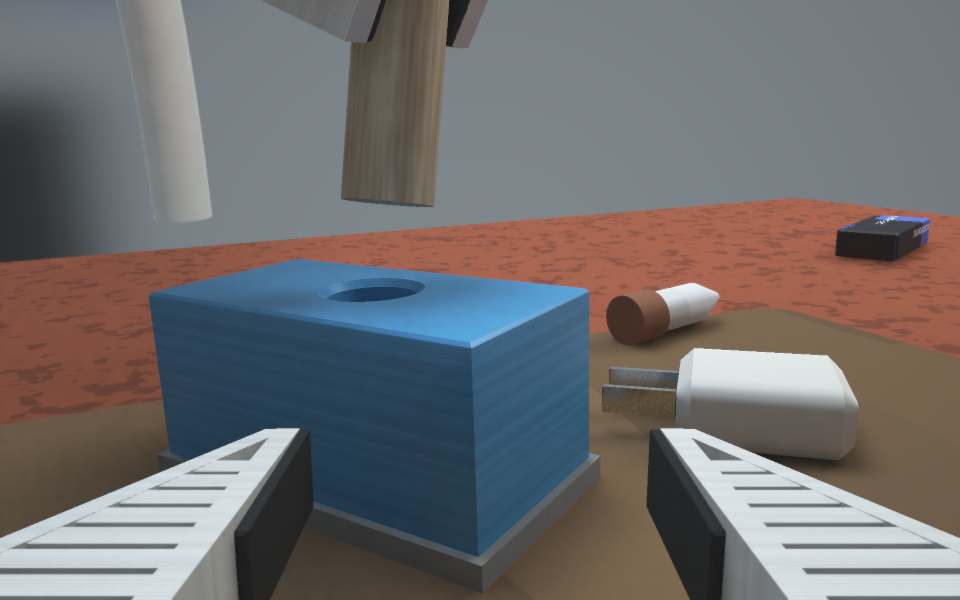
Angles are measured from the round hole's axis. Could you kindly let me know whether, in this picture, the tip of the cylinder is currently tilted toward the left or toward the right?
The tip is tilted toward the left.
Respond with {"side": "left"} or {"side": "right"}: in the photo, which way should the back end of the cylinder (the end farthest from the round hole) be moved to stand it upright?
{"side": "left"}
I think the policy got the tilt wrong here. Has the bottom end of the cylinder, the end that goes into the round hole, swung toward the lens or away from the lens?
toward
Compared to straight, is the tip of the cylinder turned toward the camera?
Yes
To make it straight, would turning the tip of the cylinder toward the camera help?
No
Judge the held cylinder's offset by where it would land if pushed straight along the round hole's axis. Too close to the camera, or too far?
Too close.
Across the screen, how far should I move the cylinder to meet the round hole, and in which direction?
4.1 mm to the left
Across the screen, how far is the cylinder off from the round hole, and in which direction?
4.1 mm to the right
